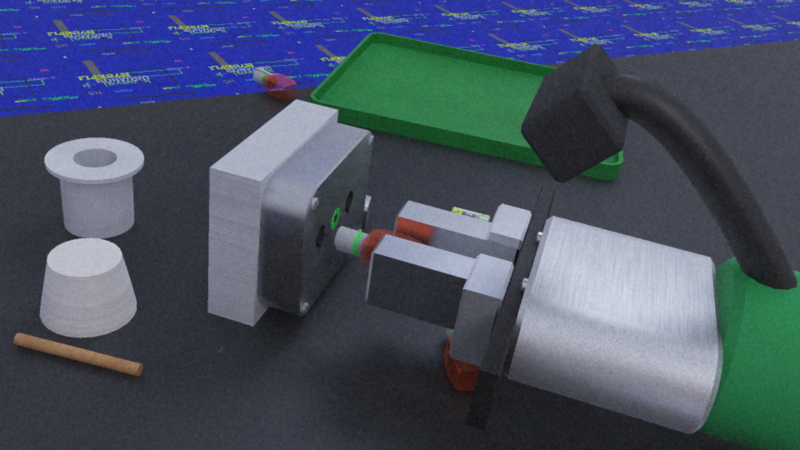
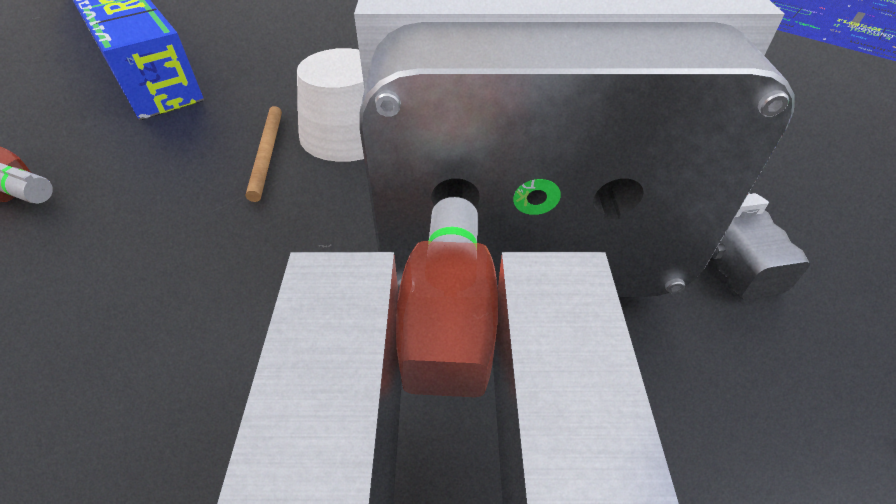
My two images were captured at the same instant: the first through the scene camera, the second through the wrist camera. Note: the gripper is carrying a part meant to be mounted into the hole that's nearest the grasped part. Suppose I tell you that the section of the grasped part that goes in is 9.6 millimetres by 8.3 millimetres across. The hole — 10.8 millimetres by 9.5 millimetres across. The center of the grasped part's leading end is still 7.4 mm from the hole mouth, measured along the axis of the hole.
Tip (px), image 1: (338, 236)
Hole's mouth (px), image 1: (320, 236)
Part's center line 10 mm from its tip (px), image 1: (362, 243)
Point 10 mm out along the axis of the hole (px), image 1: (344, 243)
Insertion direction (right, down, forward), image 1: [-0.95, -0.26, 0.19]
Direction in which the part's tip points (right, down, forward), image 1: [-0.93, -0.29, 0.24]
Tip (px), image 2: (454, 213)
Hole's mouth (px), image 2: (455, 197)
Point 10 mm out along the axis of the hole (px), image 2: (456, 233)
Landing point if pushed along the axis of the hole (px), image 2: (454, 187)
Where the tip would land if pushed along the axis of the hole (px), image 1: (320, 231)
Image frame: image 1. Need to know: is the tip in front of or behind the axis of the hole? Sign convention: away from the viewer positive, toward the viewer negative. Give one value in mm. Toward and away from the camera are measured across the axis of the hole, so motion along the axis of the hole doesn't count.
-1.6
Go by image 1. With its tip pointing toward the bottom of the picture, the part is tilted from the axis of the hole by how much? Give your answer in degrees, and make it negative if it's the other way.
-2
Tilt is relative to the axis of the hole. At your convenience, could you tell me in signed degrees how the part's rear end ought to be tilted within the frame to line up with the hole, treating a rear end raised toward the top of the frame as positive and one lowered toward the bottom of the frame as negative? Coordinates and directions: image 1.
+2°
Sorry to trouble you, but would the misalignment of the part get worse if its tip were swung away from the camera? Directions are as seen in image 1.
Yes
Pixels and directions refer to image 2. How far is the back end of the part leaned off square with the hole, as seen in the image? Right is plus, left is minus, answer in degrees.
-3°
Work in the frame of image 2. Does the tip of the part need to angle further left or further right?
Further left
